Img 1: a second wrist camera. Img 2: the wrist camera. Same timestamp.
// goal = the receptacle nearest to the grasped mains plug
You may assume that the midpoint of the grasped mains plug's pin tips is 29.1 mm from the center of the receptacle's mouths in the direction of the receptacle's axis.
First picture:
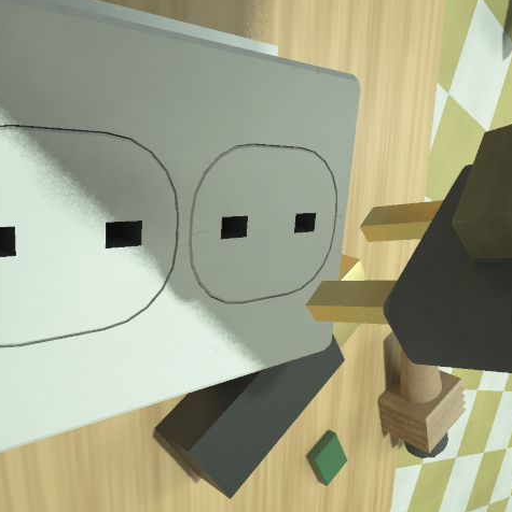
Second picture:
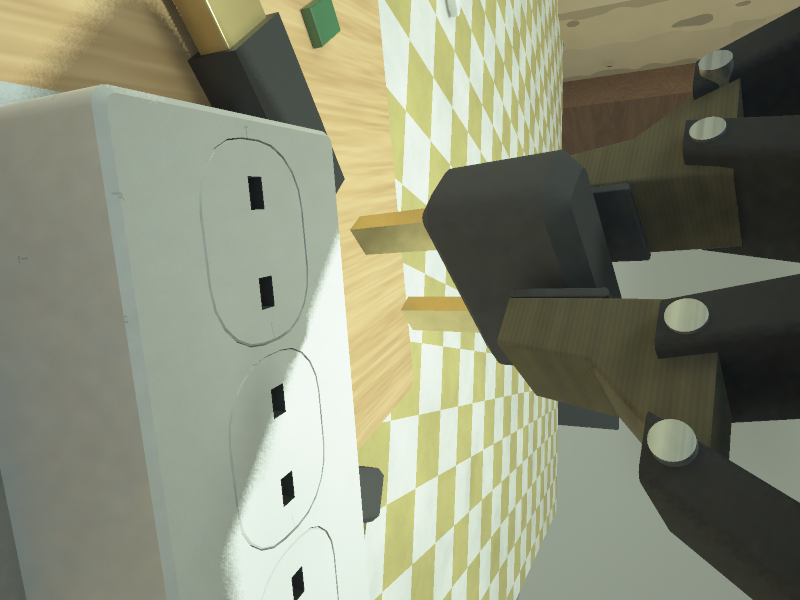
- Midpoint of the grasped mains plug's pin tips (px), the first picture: x=344, y=260
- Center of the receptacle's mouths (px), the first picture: x=272, y=224
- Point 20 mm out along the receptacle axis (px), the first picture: x=336, y=242
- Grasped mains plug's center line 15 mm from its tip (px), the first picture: x=411, y=258
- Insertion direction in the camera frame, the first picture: [-0.77, -0.25, 0.59]
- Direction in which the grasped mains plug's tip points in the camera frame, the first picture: [-0.80, 0.00, 0.60]
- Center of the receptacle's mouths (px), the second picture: x=261, y=243
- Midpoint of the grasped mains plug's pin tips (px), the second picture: x=386, y=276
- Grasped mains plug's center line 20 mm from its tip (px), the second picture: x=471, y=274
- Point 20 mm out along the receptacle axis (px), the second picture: x=341, y=239
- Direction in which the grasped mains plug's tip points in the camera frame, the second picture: [-0.80, 0.00, 0.60]
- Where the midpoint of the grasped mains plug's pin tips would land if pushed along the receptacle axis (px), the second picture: x=267, y=278
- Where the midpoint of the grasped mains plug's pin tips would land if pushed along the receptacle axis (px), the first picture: x=244, y=230
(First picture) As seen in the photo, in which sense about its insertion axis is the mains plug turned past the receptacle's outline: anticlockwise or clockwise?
anticlockwise
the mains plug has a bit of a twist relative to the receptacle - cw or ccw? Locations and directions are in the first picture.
ccw
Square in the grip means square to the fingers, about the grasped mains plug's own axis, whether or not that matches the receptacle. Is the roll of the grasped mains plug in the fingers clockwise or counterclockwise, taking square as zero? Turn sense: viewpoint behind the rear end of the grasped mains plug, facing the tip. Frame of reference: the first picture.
Clockwise
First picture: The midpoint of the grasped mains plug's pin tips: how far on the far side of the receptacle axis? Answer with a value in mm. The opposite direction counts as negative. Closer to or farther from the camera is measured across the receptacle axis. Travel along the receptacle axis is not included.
-7.5
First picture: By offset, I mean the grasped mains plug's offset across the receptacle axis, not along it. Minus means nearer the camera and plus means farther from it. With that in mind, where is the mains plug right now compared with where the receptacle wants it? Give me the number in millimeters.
-7.5 mm
